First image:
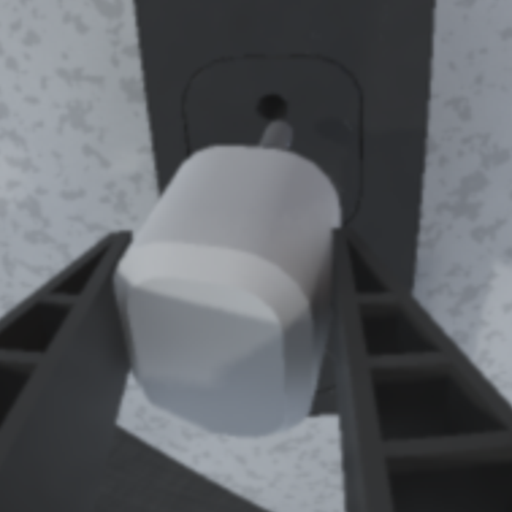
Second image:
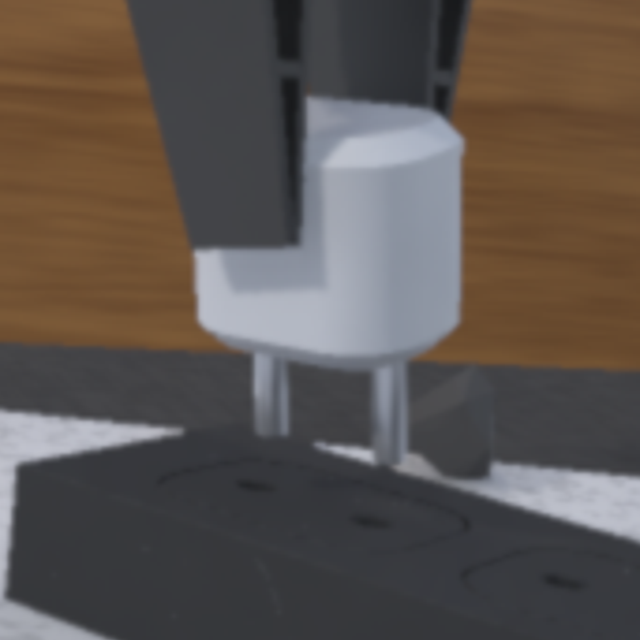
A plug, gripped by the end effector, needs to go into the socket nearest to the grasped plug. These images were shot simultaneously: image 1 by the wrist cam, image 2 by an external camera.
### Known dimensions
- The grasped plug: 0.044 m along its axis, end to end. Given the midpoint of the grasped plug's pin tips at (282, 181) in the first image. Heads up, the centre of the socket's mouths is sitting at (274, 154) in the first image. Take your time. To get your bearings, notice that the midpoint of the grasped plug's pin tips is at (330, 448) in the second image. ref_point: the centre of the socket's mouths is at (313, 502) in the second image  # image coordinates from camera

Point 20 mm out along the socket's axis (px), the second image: (334, 357)
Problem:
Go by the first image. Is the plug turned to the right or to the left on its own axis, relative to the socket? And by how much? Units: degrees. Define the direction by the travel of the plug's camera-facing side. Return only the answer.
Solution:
0°
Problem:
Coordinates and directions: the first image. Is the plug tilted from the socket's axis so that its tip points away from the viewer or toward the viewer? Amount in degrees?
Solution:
Away, 2°
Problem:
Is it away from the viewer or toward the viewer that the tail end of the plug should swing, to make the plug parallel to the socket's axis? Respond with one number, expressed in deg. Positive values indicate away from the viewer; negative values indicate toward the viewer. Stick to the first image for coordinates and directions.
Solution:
2
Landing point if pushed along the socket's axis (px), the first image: (282, 156)
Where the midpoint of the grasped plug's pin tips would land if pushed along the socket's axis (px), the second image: (322, 502)
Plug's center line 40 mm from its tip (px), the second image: (324, 149)
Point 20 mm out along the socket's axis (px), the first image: (273, 223)
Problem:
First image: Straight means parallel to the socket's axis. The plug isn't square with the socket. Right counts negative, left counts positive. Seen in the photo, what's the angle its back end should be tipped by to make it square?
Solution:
-11°
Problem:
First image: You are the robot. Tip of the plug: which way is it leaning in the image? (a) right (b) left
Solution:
a
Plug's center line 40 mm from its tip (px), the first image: (217, 343)
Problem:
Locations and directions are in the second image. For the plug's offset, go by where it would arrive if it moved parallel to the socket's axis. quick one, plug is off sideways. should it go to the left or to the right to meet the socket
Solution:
to the left
